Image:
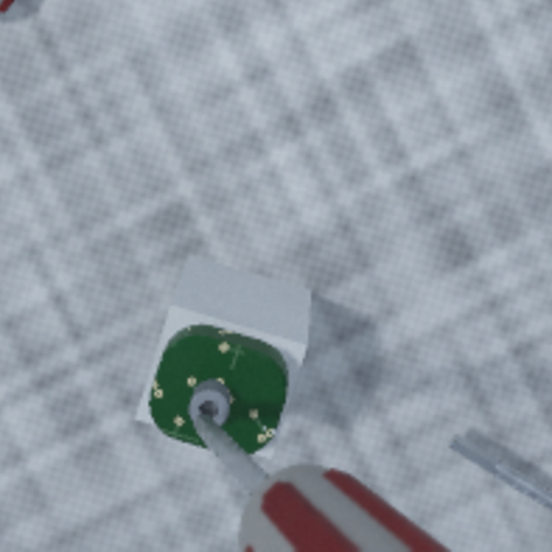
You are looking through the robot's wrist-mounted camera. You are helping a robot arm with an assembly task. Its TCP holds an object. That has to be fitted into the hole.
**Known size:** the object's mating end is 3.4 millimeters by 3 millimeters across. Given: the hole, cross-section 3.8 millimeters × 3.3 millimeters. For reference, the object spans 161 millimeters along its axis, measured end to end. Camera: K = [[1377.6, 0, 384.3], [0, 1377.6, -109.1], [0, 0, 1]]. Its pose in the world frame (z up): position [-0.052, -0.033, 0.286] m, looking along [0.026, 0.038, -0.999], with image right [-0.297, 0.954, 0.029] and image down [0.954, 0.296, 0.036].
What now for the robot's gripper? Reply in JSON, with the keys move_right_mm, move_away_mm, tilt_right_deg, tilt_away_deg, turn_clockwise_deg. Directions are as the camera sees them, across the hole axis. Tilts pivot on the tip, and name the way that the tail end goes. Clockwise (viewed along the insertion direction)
{"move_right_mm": 0.5, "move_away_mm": 0.9, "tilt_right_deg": -9, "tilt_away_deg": 18, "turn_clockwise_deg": 17}
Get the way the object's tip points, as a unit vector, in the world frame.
[0.31, -0.14, -0.94]
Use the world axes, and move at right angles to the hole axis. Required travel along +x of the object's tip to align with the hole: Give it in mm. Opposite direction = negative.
1
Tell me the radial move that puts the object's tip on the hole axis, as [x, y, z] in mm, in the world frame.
[0.9, 0.6, 0.0]
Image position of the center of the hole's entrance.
(208, 410)
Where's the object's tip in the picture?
(202, 423)
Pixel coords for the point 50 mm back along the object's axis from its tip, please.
(250, 475)
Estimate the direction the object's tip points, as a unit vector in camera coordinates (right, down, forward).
[-0.26, 0.22, 0.94]
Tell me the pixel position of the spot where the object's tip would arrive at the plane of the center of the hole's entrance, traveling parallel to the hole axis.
(207, 405)
